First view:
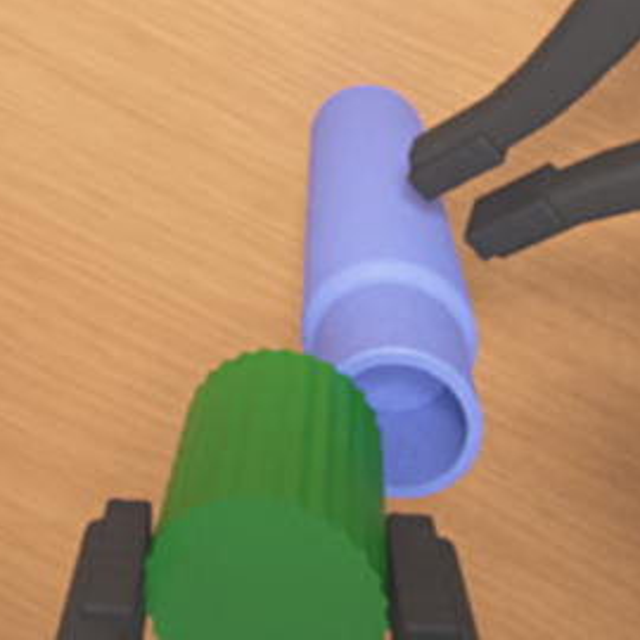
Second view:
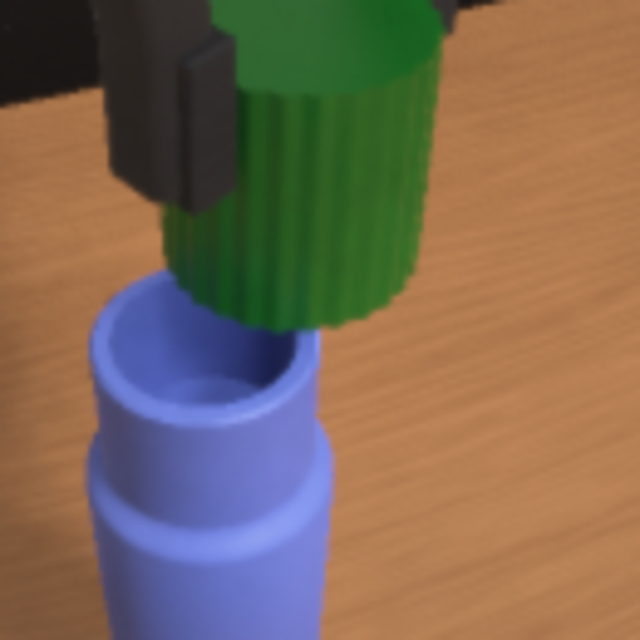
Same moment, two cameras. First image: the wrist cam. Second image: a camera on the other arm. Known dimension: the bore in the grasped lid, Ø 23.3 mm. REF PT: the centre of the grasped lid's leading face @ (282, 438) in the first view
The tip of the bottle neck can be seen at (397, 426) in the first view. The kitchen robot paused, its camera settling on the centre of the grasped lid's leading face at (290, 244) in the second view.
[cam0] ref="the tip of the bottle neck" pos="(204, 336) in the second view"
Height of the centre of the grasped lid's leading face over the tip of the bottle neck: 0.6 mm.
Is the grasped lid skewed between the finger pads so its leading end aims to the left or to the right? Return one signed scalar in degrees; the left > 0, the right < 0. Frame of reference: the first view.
-5
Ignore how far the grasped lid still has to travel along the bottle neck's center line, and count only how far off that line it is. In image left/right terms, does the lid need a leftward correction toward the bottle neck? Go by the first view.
No
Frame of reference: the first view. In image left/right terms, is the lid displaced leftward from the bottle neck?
Yes
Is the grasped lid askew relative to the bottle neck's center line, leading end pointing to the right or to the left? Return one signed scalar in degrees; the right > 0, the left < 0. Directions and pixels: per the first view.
+2
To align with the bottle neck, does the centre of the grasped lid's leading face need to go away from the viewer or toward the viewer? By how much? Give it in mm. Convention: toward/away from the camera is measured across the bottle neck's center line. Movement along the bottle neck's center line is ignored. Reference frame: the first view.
2.3 mm toward
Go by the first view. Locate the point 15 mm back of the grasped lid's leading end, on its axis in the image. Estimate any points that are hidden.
(272, 521)
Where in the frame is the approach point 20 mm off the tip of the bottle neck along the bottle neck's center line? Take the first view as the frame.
(410, 543)
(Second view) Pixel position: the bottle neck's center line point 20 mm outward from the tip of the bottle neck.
(197, 175)
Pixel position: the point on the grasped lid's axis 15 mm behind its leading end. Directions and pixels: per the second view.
(295, 127)
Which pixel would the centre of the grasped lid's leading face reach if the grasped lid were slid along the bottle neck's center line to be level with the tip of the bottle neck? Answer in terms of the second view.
(290, 249)
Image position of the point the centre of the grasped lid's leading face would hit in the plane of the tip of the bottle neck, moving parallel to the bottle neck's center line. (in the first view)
(282, 434)
